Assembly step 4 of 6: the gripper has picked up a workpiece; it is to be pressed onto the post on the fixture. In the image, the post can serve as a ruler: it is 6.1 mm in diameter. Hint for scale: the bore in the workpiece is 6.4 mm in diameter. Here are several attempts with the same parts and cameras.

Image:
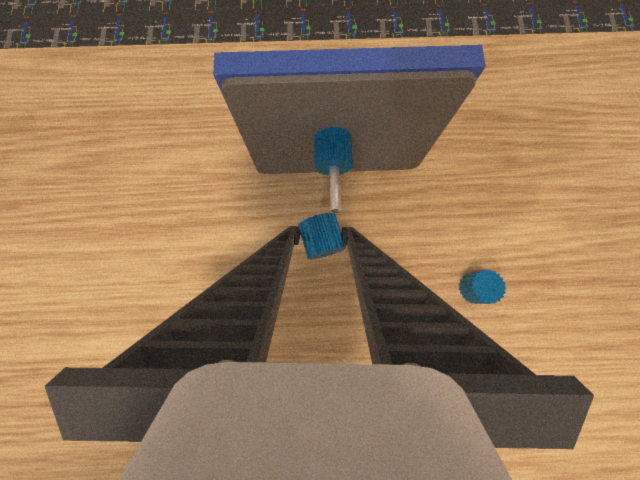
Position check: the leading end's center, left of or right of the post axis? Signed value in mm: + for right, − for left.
-11
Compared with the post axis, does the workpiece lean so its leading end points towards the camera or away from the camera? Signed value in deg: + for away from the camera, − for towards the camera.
-1
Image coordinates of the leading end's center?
(316, 220)
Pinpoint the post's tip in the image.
(336, 211)
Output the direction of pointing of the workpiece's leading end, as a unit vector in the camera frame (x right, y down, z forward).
[-0.28, -0.94, 0.20]

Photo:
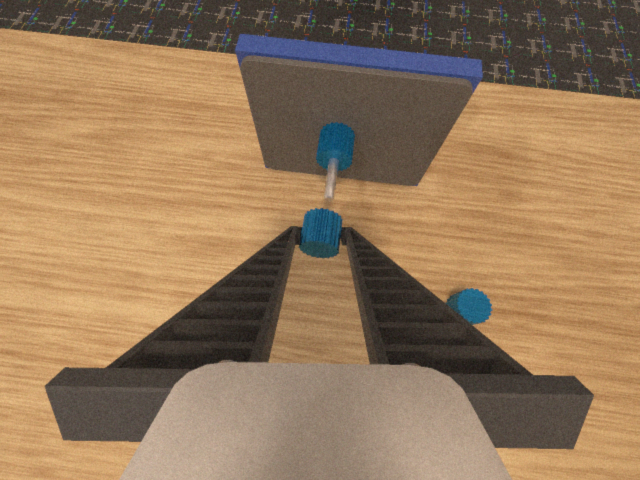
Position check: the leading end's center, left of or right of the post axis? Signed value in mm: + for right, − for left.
-2
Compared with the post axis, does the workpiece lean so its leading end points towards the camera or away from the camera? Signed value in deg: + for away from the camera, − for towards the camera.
6
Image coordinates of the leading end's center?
(323, 218)
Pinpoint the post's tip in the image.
(328, 199)
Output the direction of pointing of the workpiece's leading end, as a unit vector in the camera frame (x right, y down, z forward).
[0.13, -0.88, 0.45]

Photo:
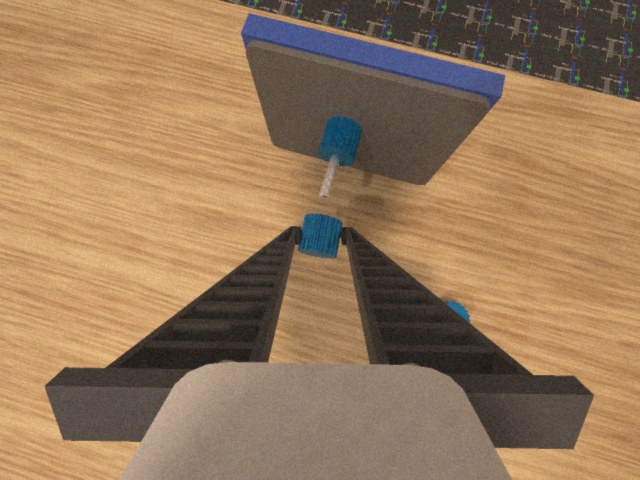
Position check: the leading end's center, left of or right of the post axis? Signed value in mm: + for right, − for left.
4
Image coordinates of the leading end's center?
(323, 219)
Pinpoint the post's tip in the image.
(323, 198)
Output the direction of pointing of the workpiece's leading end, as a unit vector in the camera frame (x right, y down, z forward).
[0.19, -0.96, 0.20]

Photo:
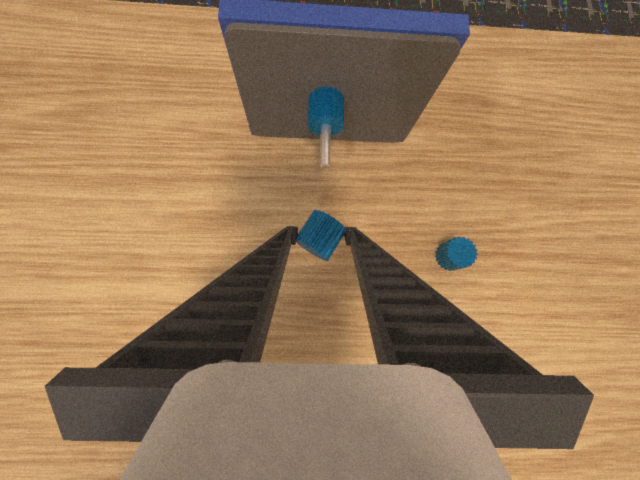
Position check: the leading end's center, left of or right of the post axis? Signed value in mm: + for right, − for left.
3
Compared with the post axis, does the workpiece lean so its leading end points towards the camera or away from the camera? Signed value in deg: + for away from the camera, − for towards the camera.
1
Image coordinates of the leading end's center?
(329, 221)
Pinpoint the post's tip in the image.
(325, 167)
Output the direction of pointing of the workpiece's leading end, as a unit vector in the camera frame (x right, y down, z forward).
[0.53, -0.83, 0.19]
